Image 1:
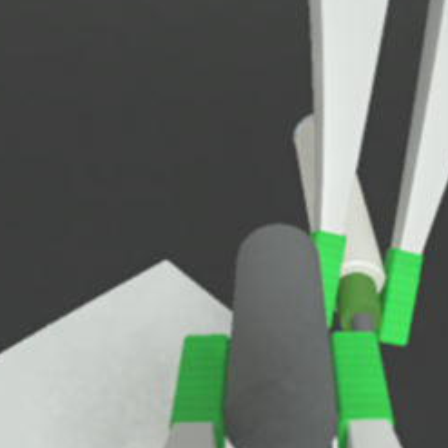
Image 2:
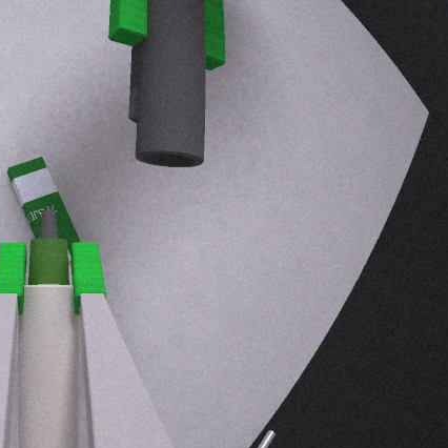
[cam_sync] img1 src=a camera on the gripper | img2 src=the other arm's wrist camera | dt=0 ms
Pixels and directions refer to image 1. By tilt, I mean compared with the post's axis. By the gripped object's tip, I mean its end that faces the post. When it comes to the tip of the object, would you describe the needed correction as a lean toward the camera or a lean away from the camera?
Toward
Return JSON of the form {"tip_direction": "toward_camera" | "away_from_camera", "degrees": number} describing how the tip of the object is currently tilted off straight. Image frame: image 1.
{"tip_direction": "away_from_camera", "degrees": 8}
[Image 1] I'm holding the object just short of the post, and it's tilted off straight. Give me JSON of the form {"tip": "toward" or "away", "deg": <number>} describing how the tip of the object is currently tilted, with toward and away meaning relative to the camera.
{"tip": "away", "deg": 8}
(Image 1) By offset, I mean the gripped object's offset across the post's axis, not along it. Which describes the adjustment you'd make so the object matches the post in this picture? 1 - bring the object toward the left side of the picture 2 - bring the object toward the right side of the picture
2
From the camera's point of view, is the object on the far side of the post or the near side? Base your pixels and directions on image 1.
The near side
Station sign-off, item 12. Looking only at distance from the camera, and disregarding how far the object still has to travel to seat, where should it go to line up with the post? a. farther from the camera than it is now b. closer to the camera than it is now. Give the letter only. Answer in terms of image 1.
a
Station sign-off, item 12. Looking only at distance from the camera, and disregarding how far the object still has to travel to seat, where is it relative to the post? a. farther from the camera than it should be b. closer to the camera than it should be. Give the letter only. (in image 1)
b
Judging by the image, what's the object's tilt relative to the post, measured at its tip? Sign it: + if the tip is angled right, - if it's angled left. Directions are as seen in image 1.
2°
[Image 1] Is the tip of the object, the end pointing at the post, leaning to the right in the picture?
Yes
